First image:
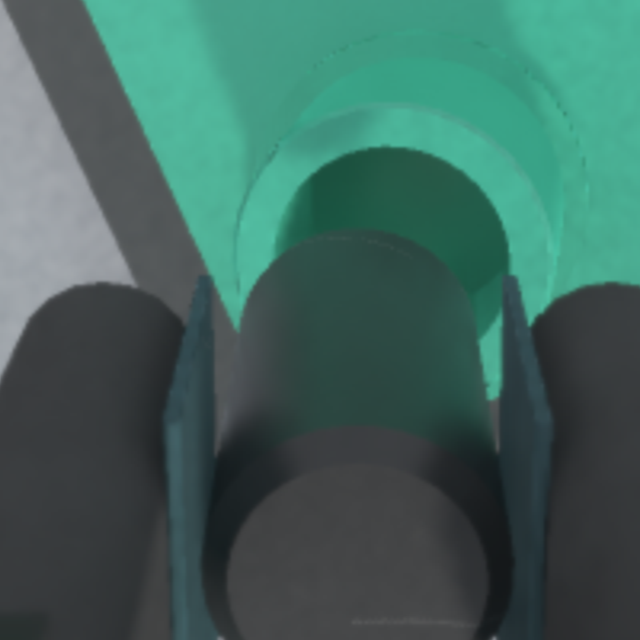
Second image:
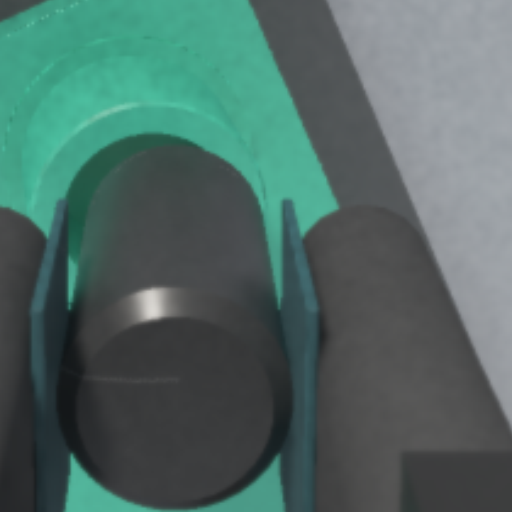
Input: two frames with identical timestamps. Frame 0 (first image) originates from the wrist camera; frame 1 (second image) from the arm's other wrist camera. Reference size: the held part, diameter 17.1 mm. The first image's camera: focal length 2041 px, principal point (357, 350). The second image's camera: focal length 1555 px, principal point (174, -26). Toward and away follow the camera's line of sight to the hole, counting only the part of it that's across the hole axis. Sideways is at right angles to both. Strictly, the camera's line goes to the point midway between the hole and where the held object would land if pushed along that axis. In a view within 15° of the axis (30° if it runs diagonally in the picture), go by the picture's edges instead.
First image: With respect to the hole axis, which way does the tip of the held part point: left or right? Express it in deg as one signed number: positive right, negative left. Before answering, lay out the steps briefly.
Tip at (357, 335)
30 mm back along its center line: (357, 506)
If it were straight, that would be at (287, 491)
The difference has a component of 70.0 px right
At about 17.14 px/mm, that's 70.0 / 17.14 = 4.1 mm
Its tail end leans asin(4.1 / 30) = 8° that way, so its tip points left
Final answer: -8

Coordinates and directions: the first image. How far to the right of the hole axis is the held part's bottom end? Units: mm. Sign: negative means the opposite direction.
-0.1

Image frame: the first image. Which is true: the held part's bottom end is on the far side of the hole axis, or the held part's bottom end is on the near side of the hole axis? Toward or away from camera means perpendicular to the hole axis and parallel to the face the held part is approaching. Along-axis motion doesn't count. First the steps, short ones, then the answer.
The first image: tip at (357, 335), hole at (391, 263)
The second image: tip at (174, 226), hole at (150, 218)
Let g be the gap along the axis, d the offset away from the first image's camera, and s the offset to the right in the first image
s ≈ -0.1 mm
In the first image it looks 5.8 mm out along the axis: 0.29 g + 0.96 d = 5.8
In the second image it looks 1.6 mm out along the axis: 0.36 g - 0.7 d - 0.61 s = 1.6
Solving: g = 10.1 mm, d = 3.0 mm
Final answer: far side
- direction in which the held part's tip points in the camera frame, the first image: [0.00, -0.34, 0.94]
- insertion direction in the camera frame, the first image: [0.14, -0.31, 0.94]
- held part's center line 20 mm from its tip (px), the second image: (174, 304)
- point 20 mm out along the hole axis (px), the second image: (176, 294)
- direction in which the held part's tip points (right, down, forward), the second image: [0.00, -0.16, 0.99]
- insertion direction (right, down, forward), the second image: [-0.14, -0.19, 0.97]
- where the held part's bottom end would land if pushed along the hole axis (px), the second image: (161, 192)
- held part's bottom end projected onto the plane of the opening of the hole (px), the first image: (375, 296)
